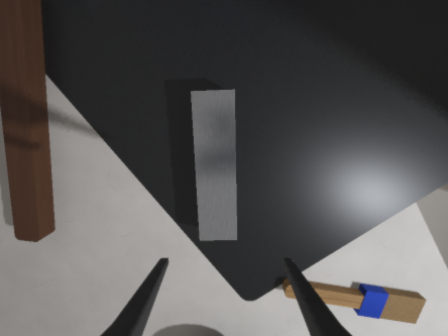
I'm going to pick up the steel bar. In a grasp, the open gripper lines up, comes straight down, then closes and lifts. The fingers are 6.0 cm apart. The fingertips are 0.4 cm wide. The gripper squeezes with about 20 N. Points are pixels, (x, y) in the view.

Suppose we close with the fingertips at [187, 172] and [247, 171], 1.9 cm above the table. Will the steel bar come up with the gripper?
Yes
